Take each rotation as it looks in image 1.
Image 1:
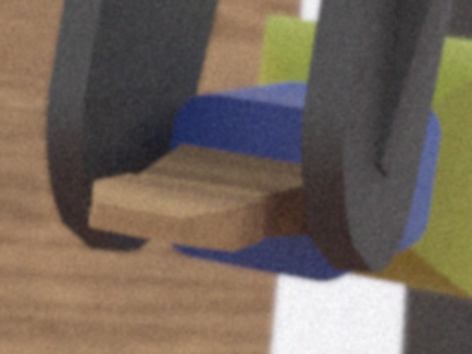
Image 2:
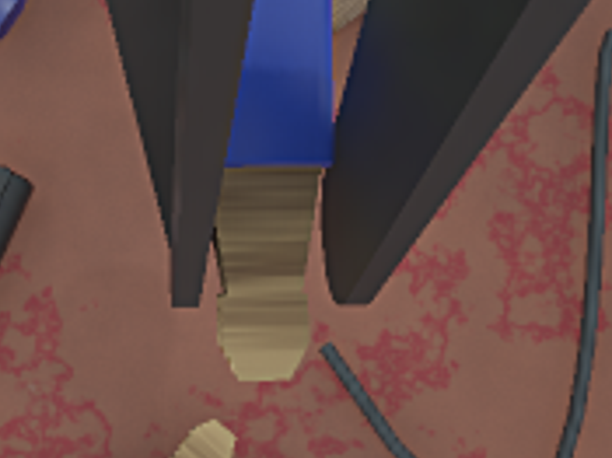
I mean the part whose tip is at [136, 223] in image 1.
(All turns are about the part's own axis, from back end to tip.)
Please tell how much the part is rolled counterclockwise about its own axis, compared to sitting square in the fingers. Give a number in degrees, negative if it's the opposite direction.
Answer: -6

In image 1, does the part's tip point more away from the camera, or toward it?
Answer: toward

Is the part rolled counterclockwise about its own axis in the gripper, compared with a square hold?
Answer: no
